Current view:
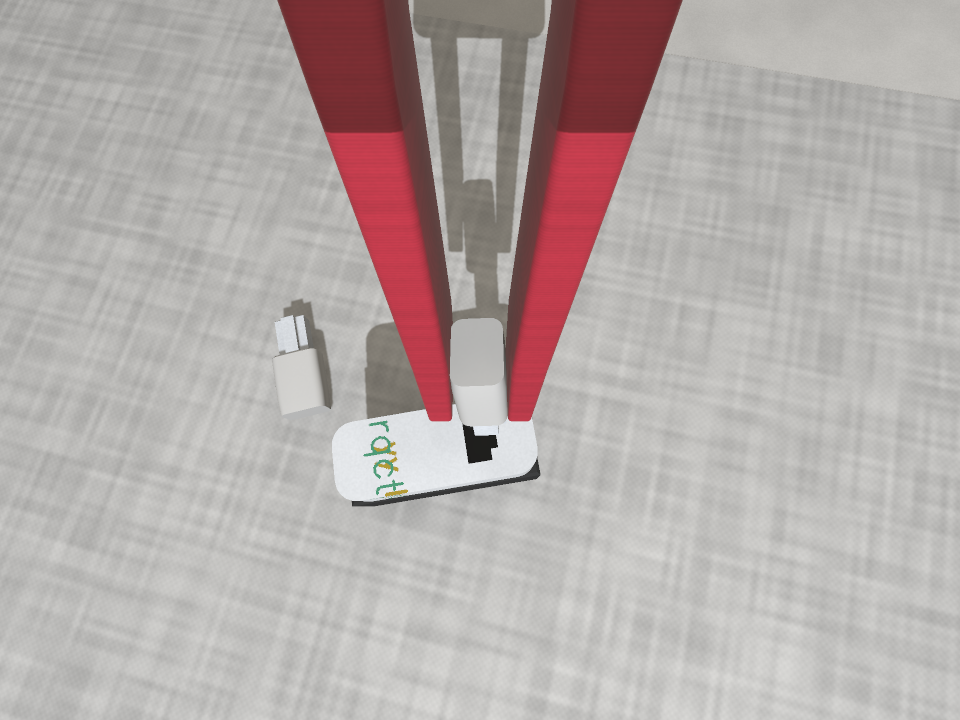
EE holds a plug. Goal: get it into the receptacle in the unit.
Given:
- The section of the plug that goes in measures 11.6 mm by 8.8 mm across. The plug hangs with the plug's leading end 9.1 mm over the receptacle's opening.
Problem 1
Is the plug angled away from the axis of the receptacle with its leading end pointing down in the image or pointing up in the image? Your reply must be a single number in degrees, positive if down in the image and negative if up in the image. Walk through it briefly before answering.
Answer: Leading end at (486, 416)
30 mm back along its center line: (479, 368)
If it were straight, that would be at (481, 395)
The difference has a component of 28.1 px up in the image
At about 4.22 px/mm, that's 28.1 / 4.22 = 6.7 mm
Its upper end leans asin(6.7 / 30) = 13° that way, so its leading end points down in the image
So: +13

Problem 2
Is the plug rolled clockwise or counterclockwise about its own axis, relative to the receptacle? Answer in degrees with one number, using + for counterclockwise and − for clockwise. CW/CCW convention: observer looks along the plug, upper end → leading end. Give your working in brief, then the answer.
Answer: Across its leading end, its midline runs from (471, 416) to (502, 415)
Matched to the receptacle, that would run from (471, 418) to (502, 413)
So it's rolled about 8° clockwise
So: -8

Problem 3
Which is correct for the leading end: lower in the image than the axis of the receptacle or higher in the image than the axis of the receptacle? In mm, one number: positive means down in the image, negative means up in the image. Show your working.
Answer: Leading end at (486, 416), receptacle at (477, 441)
Gap along the axis ≈ 9.1 mm
Pushed straight in, it lands at (488, 420)
Its miss has a component of 20.4 px up in the image
Scale that way ≈ 3.37 px/mm
Offset = 20.4 / 3.37 = 6.1 mm
So: -6.1
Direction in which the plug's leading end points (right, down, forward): [0.07, 0.46, 0.88]
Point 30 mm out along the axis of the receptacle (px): (470, 427)
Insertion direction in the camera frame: [0.05, 0.25, 0.97]
